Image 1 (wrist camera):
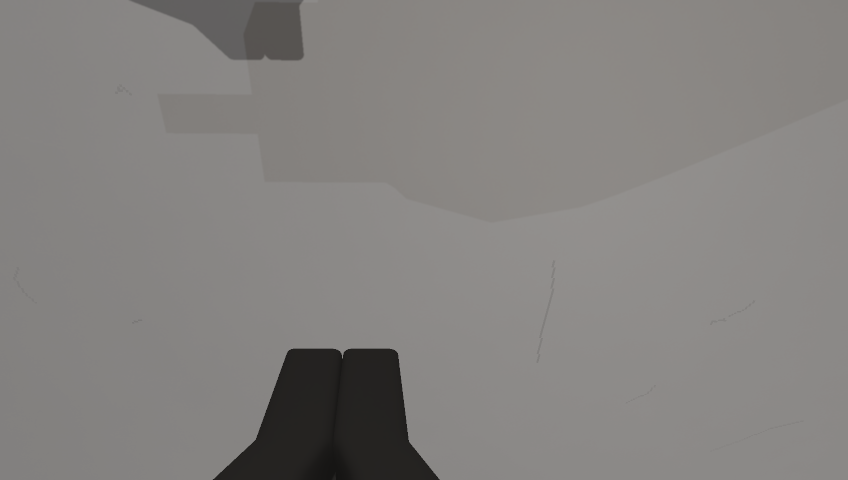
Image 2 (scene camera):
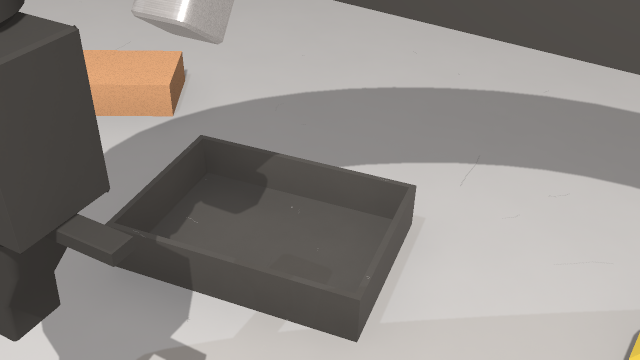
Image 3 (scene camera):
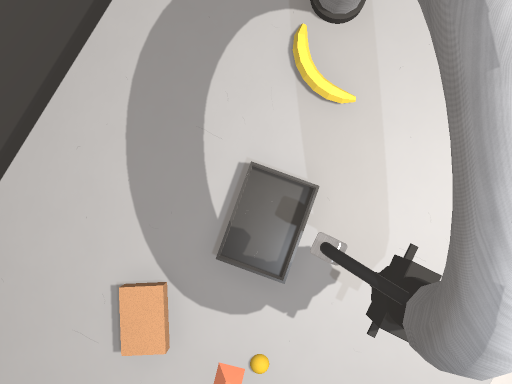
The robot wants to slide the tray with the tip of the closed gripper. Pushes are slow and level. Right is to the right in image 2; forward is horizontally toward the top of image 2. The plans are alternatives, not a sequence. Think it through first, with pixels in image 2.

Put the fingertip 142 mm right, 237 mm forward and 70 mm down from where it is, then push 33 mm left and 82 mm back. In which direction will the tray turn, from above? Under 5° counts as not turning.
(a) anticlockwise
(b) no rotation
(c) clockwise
Center of mass: (268, 231)
Path: (354, 146) to (308, 214)
Looking along the push, its line passes 22 mm left of the center of mass.
Pushing on the left turns it clockwise.
Answer: c

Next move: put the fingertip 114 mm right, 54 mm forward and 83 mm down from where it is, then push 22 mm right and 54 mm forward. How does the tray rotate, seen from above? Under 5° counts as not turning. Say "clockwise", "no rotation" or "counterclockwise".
Center of mass: (268, 231)
Path: (314, 352) to (351, 281)
Looking along the push, its line passes 64 mm right of the center of mass.
Pushing on the right turns it counterclockwise.
Answer: counterclockwise

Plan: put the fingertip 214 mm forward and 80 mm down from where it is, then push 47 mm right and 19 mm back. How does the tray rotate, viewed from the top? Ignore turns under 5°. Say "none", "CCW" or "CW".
Center of mass: (268, 231)
Path: (157, 172) to (219, 188)
Looking along the push, its line passes 29 mm left of the center of mass.
Pushing on the left turns it clockwise.
Answer: CW
